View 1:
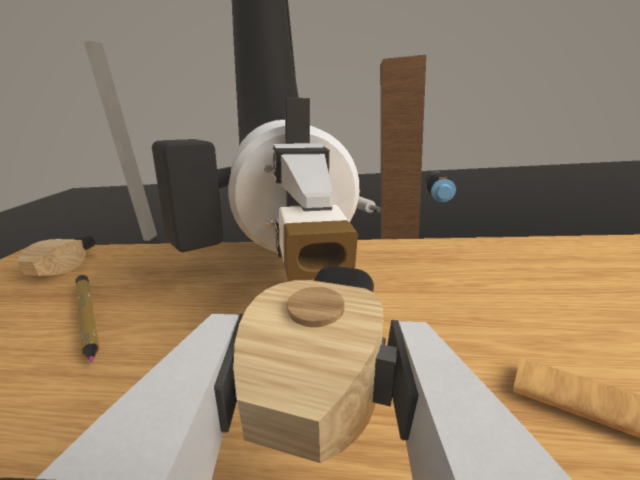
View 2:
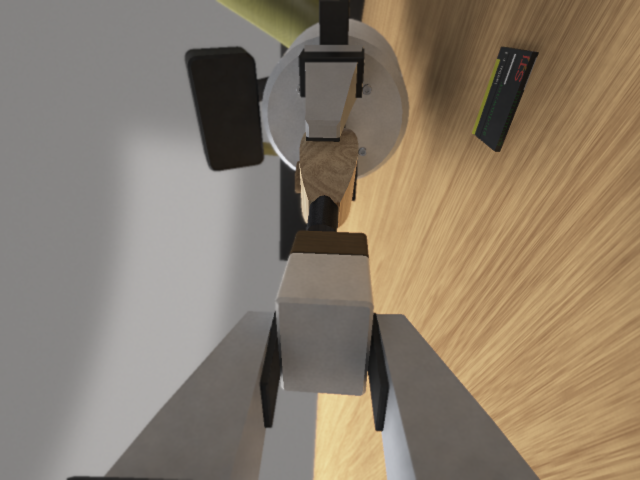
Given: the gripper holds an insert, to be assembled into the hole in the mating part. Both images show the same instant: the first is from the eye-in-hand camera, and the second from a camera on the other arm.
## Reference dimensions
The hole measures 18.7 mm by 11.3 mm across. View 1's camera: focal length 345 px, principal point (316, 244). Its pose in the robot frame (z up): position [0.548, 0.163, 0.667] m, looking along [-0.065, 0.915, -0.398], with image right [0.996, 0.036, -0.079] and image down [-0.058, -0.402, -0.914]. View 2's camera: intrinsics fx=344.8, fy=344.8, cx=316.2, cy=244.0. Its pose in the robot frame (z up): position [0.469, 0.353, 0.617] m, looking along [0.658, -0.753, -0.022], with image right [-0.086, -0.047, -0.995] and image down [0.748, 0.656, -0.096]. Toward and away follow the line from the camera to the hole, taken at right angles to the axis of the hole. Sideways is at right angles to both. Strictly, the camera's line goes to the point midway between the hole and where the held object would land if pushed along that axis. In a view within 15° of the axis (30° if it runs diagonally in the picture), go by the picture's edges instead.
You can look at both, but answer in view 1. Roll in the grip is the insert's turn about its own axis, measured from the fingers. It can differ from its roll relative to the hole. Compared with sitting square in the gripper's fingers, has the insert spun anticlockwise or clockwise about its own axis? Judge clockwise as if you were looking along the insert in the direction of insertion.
anticlockwise
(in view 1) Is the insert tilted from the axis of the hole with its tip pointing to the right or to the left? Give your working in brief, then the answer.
Tip at (345, 281)
50 mm back along its center line: (285, 417)
If it were straight, that would be at (416, 422)
The difference has a component of 117.3 px to the left
At about 5.3 px/mm, that's 117.3 / 5.3 = 22.1 mm
Its tail end leans asin(22.1 / 50) = 26° that way, so its tip points to the right
Answer: right
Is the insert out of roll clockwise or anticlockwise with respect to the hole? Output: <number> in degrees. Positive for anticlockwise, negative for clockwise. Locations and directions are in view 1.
3
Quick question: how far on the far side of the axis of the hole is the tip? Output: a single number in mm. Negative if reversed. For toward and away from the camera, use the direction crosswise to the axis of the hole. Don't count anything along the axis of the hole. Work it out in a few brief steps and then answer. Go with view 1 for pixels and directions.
View 1: tip at (345, 281), hole at (322, 257)
View 2: tip at (321, 238), hole at (330, 273)
Let g be the gap along the axis, d the offset away from view 1's camera, and s the offset to the right in view 1
s ≈ 3.6 mm
In view 1 it looks 10.0 mm out along the axis: 0.51 g + 0.86 d - 0.02 s = 10.0
In view 2 it looks 12.1 mm out along the axis: 0.54 g - 0.3 d - 0.79 s = 12.1
Solving: g = 25.7 mm, d = -3.5 mm
Answer: -3.5
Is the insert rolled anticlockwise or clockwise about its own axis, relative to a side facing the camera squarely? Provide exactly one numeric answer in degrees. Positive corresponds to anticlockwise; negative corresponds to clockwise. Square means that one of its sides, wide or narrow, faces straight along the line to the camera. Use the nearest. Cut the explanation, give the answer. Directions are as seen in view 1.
19
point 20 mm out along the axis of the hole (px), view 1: (334, 284)
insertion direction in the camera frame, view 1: [-0.19, -0.43, 0.88]
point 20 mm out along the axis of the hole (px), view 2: (333, 242)
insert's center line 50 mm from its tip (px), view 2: (330, 146)
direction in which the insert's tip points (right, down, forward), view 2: [-0.09, 0.83, -0.55]
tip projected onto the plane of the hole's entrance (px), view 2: (314, 277)
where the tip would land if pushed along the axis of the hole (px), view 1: (327, 245)
